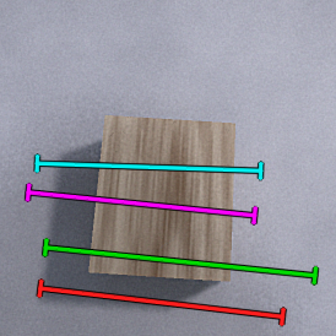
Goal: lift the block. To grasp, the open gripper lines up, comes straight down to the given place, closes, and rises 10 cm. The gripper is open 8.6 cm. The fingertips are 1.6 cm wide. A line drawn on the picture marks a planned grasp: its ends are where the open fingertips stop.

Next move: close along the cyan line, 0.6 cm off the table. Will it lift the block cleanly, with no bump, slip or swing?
Yes
